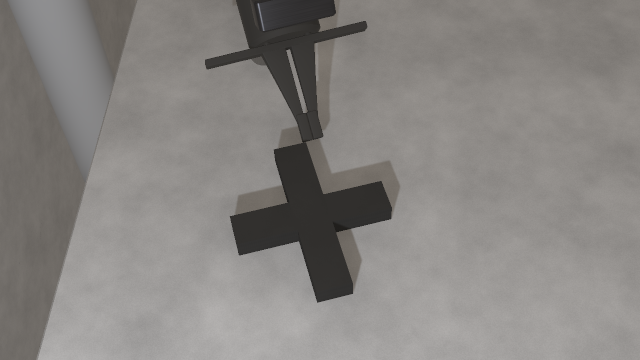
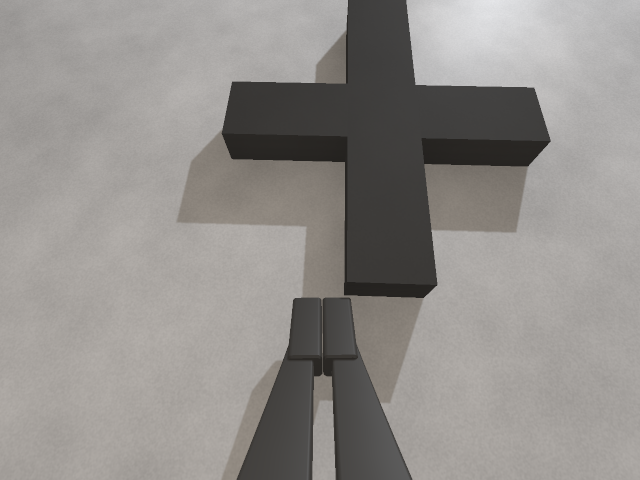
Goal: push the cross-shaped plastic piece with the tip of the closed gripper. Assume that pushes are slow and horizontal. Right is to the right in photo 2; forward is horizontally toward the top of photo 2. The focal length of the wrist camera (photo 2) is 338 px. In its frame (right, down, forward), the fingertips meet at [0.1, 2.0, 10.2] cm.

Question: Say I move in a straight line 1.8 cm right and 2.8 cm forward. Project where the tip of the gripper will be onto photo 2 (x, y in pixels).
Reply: [374, 223]

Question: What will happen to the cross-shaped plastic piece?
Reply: It slides, and turns counterclockwise by about 10° (seen from above).

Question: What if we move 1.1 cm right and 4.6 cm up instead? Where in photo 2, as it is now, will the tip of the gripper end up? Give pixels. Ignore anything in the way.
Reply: [383, 245]
